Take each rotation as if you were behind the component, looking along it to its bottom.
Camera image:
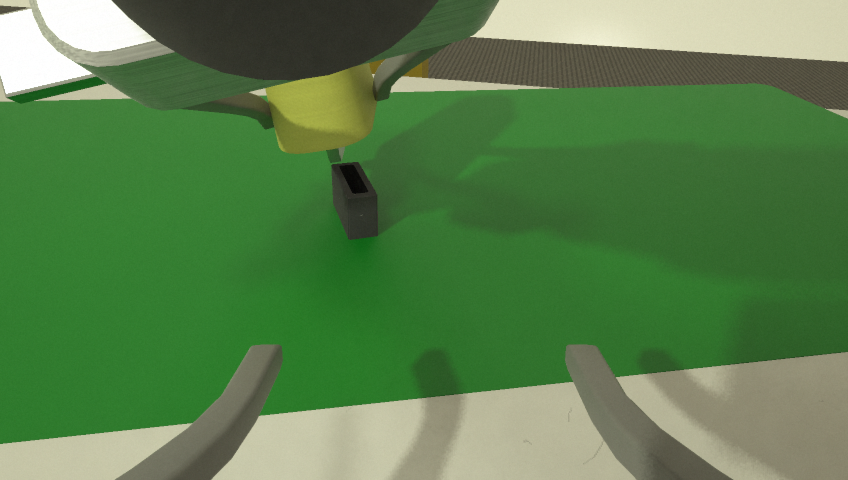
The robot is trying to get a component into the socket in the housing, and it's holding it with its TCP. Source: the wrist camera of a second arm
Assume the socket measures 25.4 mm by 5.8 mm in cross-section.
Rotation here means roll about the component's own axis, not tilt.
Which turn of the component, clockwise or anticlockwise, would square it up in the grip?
Anticlockwise
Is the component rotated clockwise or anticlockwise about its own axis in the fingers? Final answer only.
Clockwise
